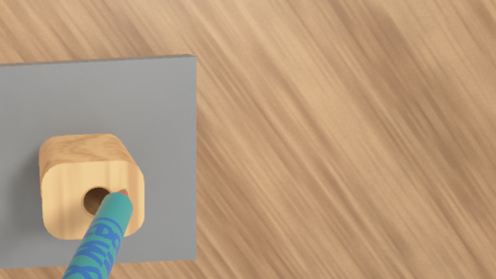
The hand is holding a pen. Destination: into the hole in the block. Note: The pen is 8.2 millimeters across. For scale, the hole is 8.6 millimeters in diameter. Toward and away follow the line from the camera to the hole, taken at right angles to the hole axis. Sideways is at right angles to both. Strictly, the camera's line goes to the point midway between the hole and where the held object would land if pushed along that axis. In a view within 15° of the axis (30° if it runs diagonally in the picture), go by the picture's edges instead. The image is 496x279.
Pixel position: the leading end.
[125, 189]
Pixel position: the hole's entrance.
[98, 202]
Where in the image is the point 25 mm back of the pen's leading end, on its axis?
[109, 224]
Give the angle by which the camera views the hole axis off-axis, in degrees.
22°
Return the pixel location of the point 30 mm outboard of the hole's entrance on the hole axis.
[115, 248]
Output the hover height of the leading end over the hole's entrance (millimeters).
1.3 mm
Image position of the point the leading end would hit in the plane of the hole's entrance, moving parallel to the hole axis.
[124, 187]
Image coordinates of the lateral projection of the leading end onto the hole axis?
[99, 204]
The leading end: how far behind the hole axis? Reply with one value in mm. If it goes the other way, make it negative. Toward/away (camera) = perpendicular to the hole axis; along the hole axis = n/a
-1.1
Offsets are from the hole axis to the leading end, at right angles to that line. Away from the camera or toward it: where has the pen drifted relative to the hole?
Toward it
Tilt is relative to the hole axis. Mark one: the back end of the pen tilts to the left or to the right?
left
